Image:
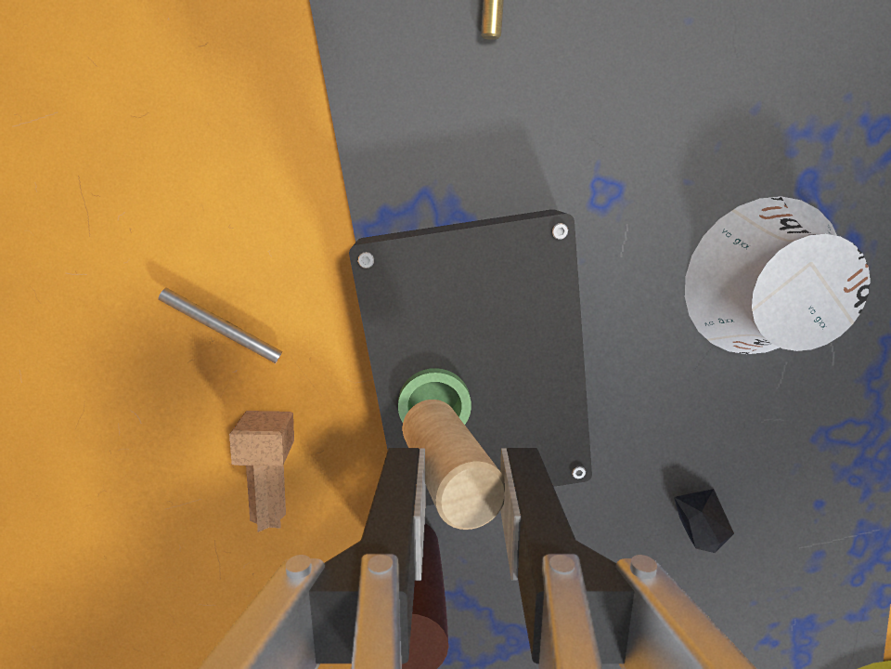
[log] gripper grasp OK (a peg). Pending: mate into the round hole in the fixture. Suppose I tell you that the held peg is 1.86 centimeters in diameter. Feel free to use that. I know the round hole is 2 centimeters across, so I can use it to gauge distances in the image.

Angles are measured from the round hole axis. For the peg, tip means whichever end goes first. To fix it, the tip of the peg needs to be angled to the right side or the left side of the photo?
It needs to be angled to the right side.
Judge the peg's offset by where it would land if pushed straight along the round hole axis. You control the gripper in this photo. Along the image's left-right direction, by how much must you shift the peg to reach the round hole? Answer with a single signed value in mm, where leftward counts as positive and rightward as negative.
-2.2 mm
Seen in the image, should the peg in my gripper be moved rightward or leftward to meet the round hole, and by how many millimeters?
Rightward, 2.2 mm
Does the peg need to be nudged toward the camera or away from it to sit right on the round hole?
Away from it
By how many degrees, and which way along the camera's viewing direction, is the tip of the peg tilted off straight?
4° away from the camera
